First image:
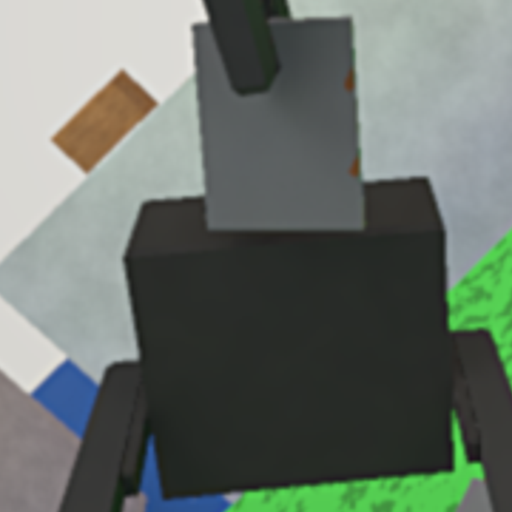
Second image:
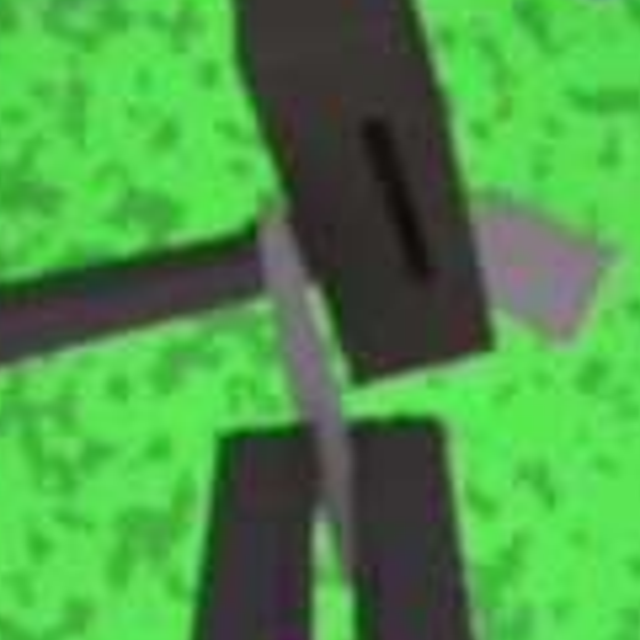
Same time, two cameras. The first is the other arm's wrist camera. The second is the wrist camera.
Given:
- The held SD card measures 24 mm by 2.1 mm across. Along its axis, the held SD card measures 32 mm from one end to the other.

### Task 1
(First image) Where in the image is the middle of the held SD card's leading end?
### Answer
(285, 228)
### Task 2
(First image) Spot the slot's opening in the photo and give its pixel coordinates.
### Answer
(278, 201)
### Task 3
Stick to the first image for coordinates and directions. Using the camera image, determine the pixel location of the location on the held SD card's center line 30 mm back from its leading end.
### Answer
(272, 33)
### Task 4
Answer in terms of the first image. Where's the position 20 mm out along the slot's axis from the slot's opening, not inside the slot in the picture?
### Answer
(266, 91)
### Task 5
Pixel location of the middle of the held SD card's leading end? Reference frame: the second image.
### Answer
(275, 274)
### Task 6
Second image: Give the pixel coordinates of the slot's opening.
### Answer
(399, 206)
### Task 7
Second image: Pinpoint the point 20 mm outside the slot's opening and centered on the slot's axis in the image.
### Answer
(421, 341)
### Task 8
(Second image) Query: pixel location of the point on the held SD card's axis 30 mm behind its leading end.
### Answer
(340, 487)
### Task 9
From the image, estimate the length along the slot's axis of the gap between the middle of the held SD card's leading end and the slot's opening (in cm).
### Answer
0.34 cm
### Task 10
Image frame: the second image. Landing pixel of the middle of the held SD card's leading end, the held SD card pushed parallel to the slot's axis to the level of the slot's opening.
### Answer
(274, 252)
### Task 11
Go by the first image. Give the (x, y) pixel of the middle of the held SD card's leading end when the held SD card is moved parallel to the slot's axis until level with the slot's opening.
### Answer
(287, 247)
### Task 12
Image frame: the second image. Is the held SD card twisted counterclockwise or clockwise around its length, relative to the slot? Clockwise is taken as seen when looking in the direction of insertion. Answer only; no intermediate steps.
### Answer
Clockwise
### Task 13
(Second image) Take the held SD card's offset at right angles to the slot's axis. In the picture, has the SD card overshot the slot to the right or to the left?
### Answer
It has overshot to the left.
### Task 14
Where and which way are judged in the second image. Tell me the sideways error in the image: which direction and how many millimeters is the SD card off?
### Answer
Left, 14.4 mm
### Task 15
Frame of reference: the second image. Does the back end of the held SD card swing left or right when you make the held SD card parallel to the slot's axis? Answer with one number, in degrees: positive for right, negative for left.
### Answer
-9
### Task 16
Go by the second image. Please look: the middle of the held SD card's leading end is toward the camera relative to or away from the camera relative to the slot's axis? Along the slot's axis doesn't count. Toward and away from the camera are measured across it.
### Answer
Away
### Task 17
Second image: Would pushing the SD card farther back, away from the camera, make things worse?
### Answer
Yes
